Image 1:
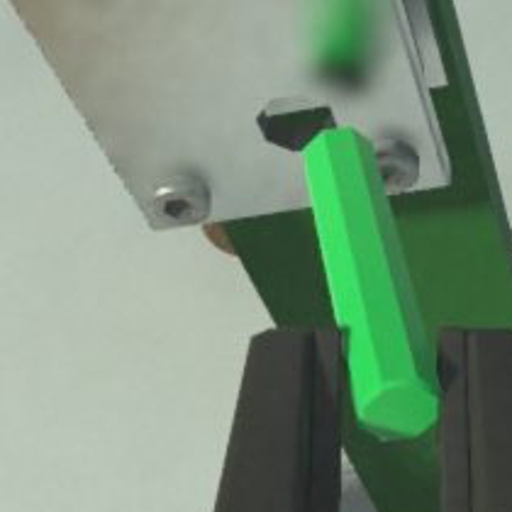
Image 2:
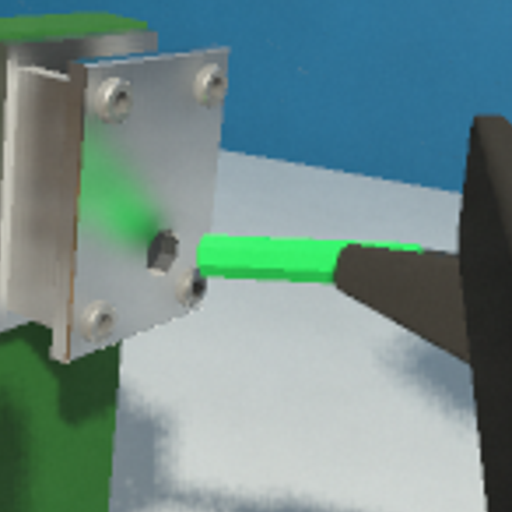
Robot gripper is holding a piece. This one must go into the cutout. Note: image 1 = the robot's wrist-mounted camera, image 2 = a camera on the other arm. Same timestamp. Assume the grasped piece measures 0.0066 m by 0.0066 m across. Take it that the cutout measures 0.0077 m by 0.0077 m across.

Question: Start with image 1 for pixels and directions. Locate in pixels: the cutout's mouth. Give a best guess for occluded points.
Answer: (297, 123)
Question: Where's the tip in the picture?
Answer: (338, 155)
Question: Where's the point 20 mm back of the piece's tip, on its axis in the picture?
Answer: (370, 287)
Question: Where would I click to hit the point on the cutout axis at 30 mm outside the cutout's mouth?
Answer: (284, 378)
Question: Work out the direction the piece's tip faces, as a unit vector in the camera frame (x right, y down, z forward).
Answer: [-0.17, -0.69, 0.70]
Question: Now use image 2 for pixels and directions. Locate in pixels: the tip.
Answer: (204, 255)
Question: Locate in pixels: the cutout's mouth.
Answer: (162, 252)
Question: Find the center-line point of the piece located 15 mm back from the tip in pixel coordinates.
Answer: (291, 259)
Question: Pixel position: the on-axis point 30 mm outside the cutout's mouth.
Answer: (320, 308)
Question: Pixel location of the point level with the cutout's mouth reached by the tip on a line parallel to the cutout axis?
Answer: (179, 247)
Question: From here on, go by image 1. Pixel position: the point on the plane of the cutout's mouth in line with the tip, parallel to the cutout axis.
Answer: (339, 116)
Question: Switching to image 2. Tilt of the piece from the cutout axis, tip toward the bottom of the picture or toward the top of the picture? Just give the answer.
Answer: Down
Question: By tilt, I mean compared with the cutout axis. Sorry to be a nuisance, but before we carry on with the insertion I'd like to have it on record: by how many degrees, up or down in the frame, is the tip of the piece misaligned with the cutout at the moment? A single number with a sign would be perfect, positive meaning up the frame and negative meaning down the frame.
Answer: -15°
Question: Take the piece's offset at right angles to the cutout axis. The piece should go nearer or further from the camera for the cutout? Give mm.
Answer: Nearer, 4 mm.
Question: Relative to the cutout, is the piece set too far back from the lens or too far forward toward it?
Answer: Too far back from the lens, 4 mm.
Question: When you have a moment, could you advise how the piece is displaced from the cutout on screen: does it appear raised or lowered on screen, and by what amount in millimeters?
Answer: Raised, 2 mm
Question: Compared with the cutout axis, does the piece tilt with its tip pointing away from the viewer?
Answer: No
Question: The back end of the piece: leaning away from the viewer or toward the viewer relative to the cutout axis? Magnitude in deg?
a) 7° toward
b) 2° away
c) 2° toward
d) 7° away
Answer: d
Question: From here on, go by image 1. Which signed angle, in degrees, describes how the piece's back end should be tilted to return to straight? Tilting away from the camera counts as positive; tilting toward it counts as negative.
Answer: +14°
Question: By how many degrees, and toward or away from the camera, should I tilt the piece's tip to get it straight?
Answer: 14 degrees, toward the camera.
